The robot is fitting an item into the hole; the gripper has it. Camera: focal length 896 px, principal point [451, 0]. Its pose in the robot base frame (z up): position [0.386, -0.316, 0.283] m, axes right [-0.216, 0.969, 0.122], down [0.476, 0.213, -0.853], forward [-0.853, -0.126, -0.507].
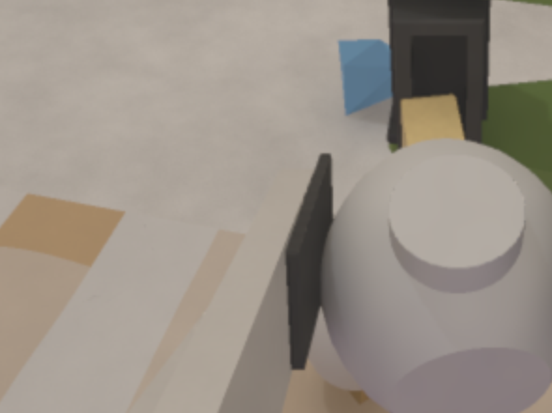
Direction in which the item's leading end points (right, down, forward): [-0.15, -0.64, 0.75]
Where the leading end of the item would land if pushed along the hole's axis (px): [429, 96]
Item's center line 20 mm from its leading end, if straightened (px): [424, 229]
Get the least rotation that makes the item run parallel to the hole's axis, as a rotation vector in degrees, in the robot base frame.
[2, -8, -10]
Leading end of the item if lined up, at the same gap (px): [438, 131]
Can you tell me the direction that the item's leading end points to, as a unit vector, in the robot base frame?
[-0.91, -0.38, 0.15]
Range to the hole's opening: 15.7 cm
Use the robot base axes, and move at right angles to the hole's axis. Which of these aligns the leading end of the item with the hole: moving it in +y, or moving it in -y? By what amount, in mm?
1.5 mm +y
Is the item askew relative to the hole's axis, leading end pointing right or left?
Left
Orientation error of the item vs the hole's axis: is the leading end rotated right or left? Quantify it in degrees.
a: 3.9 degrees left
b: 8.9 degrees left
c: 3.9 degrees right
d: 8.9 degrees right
b
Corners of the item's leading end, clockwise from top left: [401, 99], [452, 94], [451, 175], [404, 181]
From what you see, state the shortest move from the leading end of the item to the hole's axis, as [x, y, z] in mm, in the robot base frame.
[-0.3, 1.5, 1.8]
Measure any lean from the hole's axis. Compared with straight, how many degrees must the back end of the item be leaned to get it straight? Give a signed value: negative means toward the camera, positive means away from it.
-8.8°
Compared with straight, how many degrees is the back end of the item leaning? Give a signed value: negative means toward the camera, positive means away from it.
+8.8°
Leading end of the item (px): [427, 139]
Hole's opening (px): [439, 89]
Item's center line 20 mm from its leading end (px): [445, 242]
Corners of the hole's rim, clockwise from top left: [409, 35], [467, 35], [465, 138], [412, 138]
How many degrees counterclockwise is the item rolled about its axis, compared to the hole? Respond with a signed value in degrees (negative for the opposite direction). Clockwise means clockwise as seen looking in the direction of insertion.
0.0
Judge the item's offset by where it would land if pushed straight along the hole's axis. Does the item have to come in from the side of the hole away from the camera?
Yes
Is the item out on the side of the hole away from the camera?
Yes
